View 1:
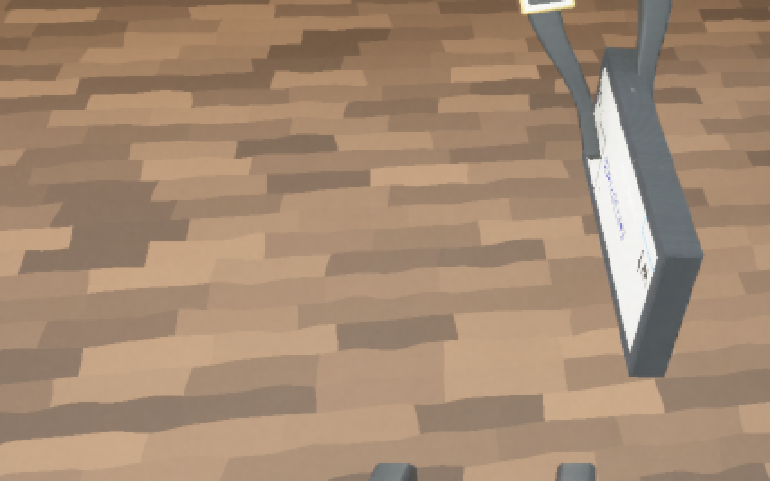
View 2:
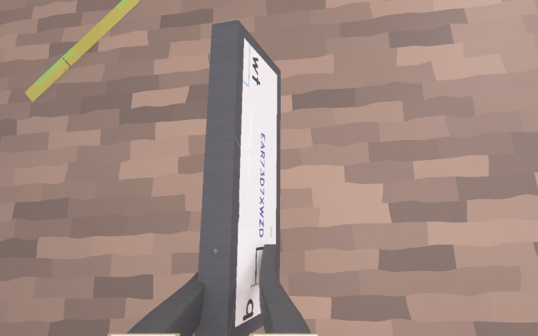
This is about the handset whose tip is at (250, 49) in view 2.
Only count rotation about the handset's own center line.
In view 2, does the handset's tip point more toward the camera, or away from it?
away
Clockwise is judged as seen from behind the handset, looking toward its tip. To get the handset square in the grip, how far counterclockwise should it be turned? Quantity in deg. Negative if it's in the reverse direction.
-16.5
